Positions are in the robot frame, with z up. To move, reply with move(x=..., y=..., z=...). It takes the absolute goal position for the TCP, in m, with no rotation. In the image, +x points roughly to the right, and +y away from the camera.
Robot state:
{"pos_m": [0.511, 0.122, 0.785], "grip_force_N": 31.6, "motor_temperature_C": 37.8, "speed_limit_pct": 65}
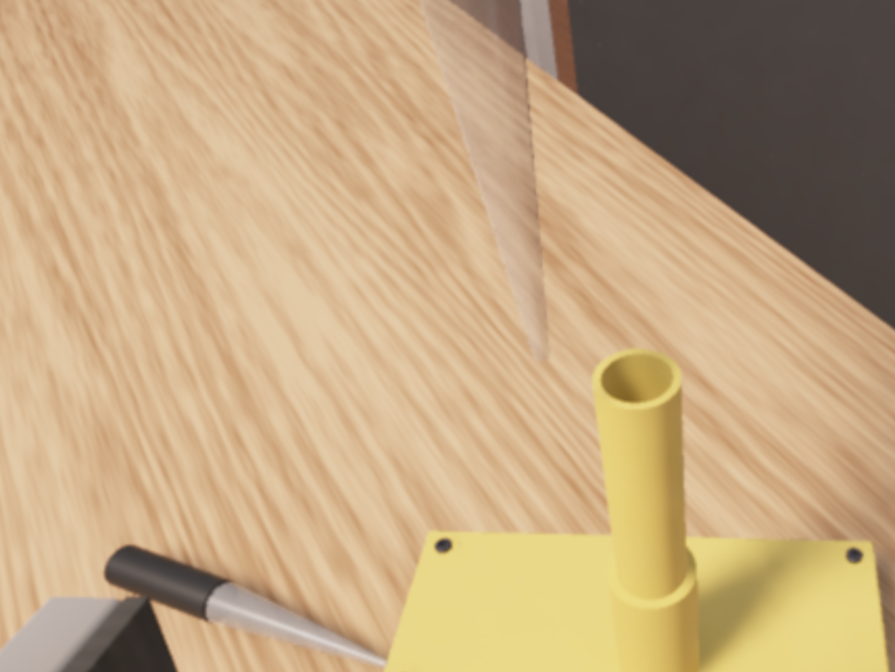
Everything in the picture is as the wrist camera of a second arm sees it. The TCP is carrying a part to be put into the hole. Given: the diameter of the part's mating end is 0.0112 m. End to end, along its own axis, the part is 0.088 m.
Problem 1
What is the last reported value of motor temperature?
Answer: 37.8 C

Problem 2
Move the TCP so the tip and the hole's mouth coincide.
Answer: move(x=0.524, y=0.132, z=0.771)
